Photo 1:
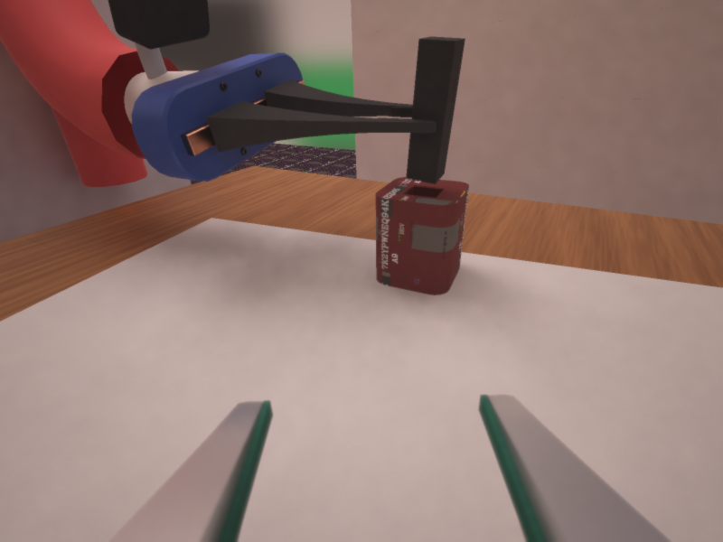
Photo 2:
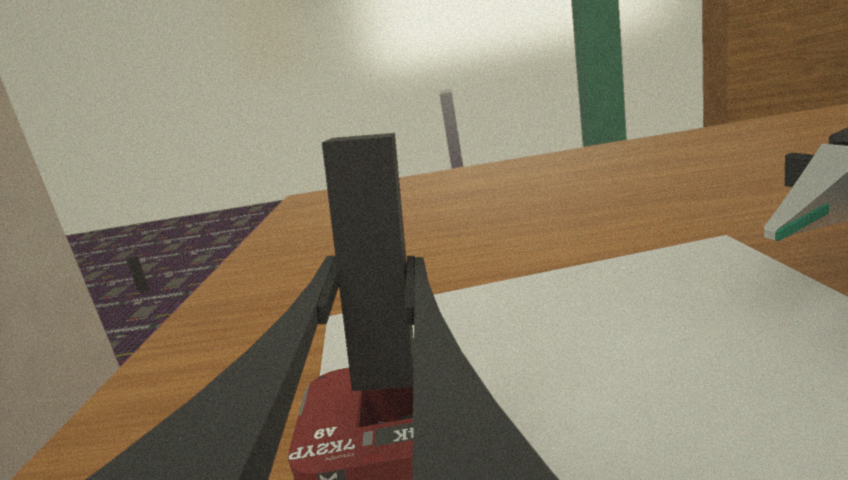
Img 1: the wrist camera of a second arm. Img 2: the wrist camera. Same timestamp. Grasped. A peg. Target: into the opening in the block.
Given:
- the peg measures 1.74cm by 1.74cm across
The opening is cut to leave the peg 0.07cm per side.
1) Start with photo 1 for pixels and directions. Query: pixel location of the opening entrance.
[424, 191]

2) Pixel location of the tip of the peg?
[425, 176]

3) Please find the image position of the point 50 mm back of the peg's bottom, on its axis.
[437, 80]

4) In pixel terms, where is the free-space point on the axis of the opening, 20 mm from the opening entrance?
[425, 156]

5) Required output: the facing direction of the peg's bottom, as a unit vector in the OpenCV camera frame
[-0.02, 0.81, 0.59]

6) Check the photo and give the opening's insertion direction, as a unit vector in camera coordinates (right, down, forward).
[0.03, 0.88, 0.48]

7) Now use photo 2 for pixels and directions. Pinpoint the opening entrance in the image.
[391, 400]

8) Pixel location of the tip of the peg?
[385, 374]

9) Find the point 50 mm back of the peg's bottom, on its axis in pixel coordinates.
[367, 204]

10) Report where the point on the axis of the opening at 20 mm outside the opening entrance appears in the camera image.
[378, 341]

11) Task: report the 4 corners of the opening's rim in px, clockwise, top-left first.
[362, 387], [421, 377], [424, 414], [358, 426]

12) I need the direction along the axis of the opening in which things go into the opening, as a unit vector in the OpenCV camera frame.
[0.17, 0.93, 0.33]

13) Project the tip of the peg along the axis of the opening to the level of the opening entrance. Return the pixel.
[391, 399]

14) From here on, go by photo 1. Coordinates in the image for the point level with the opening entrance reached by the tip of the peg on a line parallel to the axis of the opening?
[424, 191]

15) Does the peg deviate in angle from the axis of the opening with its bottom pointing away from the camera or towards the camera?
Away

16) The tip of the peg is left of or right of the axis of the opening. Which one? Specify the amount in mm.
Right, 0.3 mm

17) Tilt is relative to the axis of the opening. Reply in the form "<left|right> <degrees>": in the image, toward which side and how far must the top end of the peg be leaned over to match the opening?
left 4

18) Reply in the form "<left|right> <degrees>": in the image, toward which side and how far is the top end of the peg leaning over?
right 4

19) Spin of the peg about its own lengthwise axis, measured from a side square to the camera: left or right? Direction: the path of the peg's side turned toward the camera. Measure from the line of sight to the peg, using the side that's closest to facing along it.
Left
